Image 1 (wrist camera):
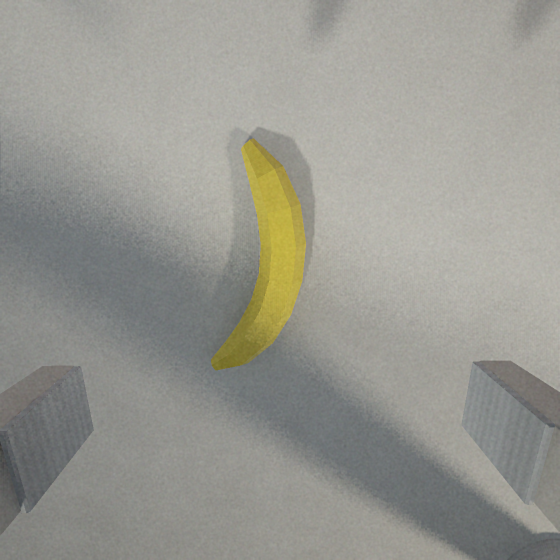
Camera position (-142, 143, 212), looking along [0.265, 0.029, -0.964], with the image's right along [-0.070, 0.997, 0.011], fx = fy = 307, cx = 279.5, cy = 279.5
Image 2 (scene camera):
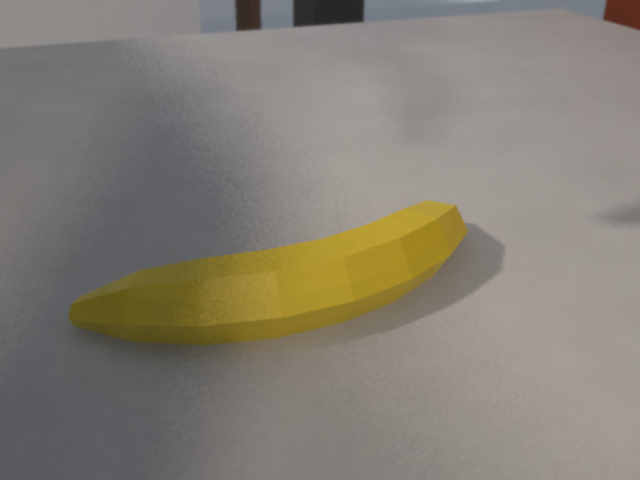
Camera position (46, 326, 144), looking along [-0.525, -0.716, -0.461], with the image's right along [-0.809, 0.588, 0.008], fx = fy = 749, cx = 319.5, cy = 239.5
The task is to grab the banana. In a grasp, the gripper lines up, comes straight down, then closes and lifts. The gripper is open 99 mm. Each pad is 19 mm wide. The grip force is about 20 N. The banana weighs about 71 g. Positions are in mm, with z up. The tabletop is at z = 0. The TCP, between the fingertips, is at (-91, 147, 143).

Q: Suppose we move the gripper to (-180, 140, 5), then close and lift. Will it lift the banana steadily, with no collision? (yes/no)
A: no

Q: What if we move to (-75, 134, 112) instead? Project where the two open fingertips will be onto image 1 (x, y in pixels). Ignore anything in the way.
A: (105, 382) and (373, 378)

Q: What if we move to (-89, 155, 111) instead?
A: (163, 348) and (435, 345)
